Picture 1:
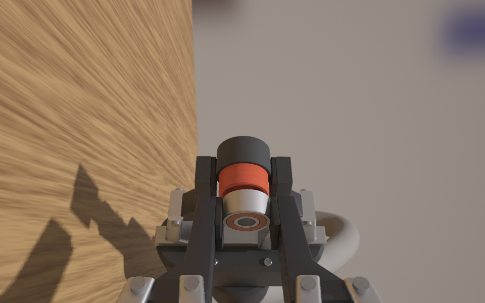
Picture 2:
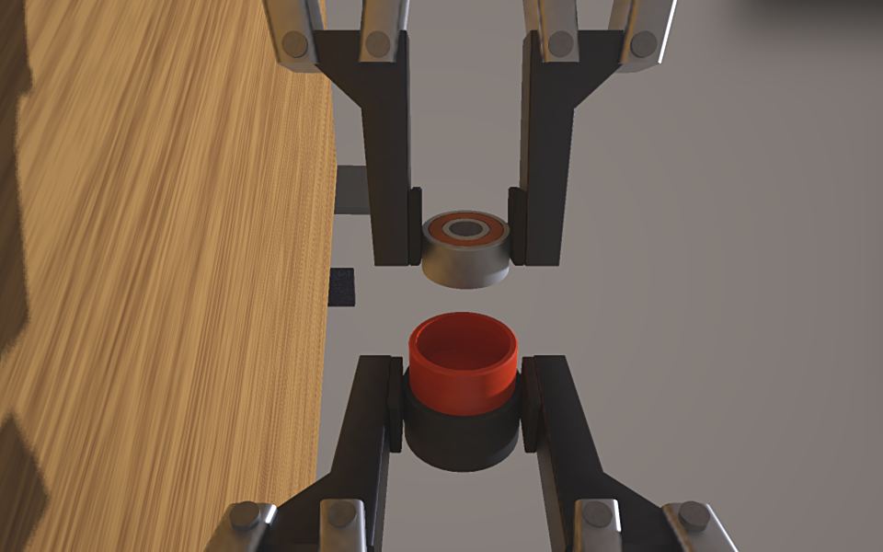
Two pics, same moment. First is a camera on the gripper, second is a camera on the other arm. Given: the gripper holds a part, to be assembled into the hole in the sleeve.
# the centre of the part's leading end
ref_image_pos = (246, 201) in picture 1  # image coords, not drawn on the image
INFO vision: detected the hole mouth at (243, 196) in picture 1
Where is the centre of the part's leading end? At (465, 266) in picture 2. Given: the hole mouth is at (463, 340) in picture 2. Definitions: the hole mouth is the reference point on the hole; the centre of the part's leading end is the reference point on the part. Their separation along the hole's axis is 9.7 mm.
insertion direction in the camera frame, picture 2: [0.00, 0.86, 0.50]
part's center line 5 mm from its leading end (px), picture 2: (465, 245)
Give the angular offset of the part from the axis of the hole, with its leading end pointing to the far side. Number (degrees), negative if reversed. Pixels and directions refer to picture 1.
0
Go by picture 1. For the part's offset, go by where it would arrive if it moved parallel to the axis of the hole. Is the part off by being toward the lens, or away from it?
Toward the lens, 13.2 mm.
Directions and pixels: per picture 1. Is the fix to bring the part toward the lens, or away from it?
Away from the lens, 13.2 mm.
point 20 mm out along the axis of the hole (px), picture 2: (464, 253)
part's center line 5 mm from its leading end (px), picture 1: (246, 212)
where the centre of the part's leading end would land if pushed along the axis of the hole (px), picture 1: (246, 180)
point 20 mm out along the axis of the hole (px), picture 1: (244, 240)
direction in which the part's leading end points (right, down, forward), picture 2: [0.00, 0.86, 0.51]
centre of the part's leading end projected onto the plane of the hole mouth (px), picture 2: (464, 305)
